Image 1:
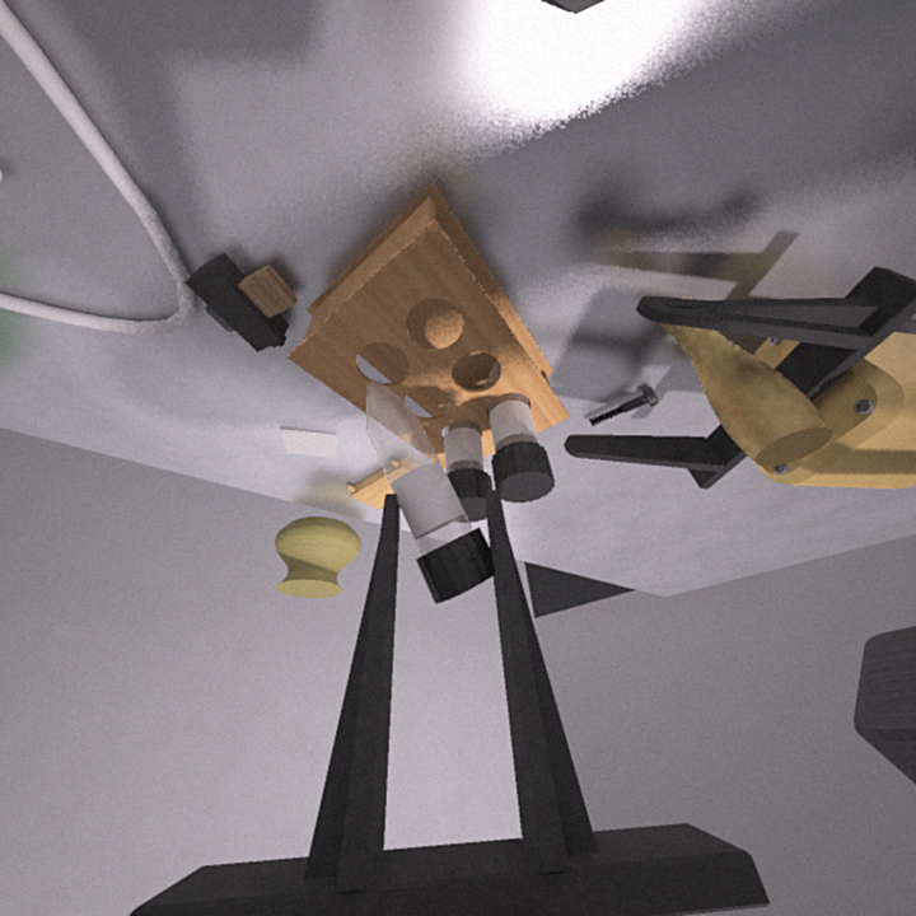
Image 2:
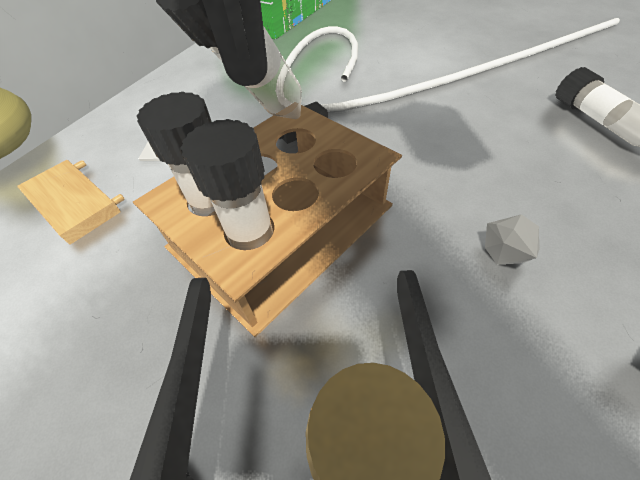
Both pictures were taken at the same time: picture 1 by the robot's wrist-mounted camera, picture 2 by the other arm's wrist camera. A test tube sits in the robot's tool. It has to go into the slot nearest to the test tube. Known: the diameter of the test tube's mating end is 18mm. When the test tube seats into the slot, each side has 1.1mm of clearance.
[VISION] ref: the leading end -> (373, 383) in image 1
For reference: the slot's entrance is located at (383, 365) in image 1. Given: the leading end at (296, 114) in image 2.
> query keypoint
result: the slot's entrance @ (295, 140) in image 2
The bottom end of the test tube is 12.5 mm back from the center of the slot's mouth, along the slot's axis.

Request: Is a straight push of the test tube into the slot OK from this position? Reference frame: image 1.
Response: No. Tilt the test tube's rear end 29° left and 14° towards the camera, pivoting on its leading end. Move the test tube 2.7 mm right and 1.1 mm away from the camera. Then push it straight in.
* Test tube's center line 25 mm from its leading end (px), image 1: (401, 443)
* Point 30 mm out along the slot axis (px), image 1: (375, 422)
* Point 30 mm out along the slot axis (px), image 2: (288, 81)
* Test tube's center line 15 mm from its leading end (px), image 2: (283, 97)
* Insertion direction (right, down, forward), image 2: [0.04, 0.60, 0.80]
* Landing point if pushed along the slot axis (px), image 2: (298, 137)
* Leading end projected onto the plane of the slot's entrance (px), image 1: (376, 361)
